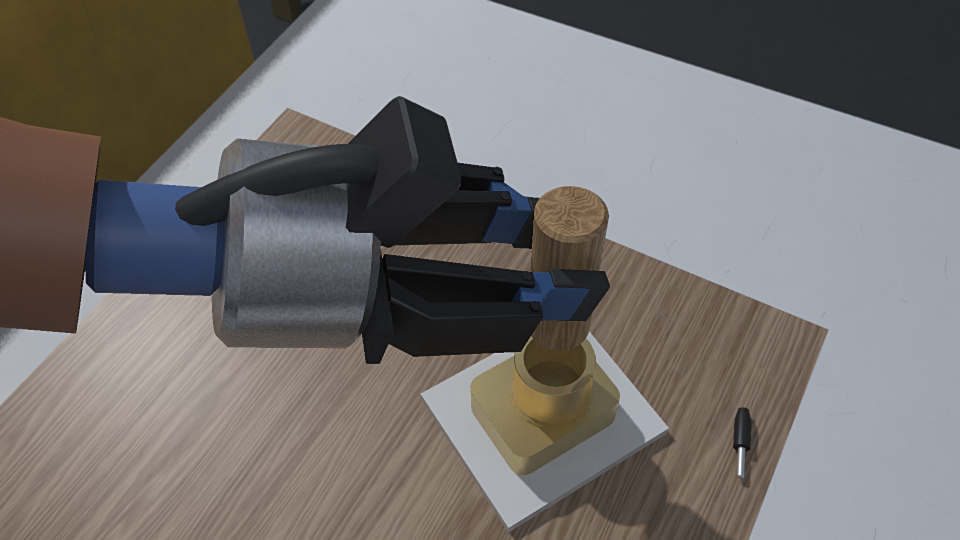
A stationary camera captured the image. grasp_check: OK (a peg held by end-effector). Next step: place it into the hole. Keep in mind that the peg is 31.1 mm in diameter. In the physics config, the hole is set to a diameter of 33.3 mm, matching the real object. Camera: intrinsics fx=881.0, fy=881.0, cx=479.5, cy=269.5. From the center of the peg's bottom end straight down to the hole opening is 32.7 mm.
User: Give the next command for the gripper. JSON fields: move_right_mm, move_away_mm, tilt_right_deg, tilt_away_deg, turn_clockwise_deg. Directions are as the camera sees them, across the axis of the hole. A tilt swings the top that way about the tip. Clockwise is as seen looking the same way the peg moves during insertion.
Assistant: {"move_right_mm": 0.3, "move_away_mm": 0.1, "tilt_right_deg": 0, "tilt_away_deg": 0, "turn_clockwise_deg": 0}
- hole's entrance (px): (555,358)
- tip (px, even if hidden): (558,325)
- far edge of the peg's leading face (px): (560,303)
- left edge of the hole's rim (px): (523,355)
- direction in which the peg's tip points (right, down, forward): [0.01, 0.59, 0.81]
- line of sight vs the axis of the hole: 30°
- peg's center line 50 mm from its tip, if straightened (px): (564,266)
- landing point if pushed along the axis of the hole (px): (554,359)
